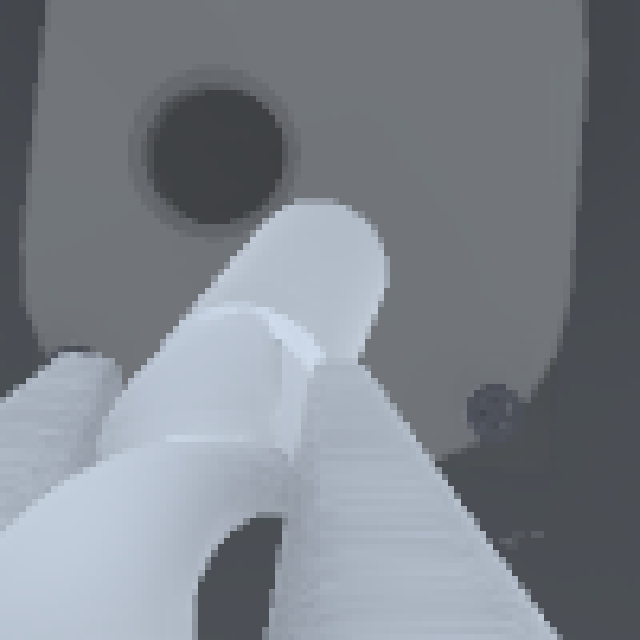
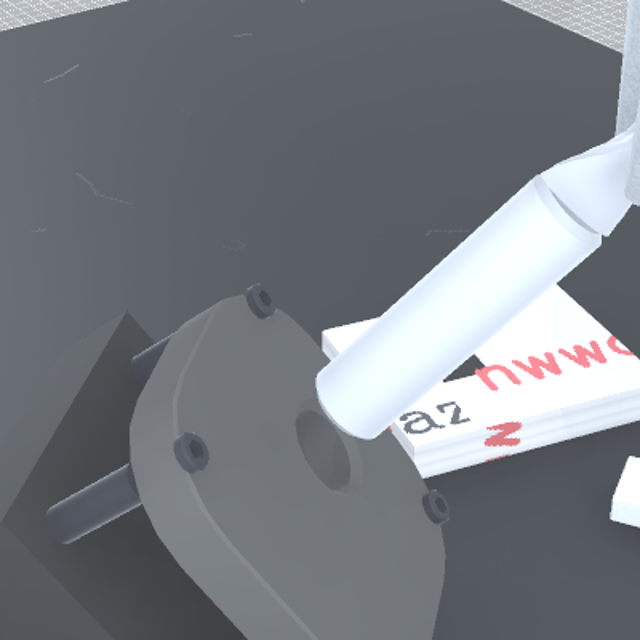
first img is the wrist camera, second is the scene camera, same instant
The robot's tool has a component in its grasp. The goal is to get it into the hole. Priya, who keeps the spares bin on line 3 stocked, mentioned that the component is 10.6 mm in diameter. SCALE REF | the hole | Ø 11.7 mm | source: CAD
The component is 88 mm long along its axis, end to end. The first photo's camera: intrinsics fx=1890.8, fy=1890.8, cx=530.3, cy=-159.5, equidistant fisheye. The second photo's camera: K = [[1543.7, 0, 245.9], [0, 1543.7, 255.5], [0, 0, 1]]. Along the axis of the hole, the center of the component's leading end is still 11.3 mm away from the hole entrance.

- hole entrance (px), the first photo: (213, 152)
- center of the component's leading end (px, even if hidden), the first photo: (318, 267)
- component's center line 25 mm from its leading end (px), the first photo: (274, 342)
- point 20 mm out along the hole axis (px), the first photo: (191, 138)
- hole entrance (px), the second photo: (329, 446)
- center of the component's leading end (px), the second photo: (342, 408)
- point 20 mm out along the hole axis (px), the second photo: (450, 383)
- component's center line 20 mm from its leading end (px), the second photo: (454, 310)
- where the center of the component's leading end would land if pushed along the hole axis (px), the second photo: (274, 445)
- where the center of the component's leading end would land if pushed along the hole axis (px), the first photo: (321, 265)
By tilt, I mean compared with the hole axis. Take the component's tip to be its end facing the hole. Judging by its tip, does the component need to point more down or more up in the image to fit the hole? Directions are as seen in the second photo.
up
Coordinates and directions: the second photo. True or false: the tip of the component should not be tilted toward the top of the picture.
False
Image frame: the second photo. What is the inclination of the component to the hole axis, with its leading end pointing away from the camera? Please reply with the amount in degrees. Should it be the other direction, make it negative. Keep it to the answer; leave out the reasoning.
+1
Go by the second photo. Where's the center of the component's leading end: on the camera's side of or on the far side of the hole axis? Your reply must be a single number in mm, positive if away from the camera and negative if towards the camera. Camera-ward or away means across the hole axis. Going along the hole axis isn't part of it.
-12
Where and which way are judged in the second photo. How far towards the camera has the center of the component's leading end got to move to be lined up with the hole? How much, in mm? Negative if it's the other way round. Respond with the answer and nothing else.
-12
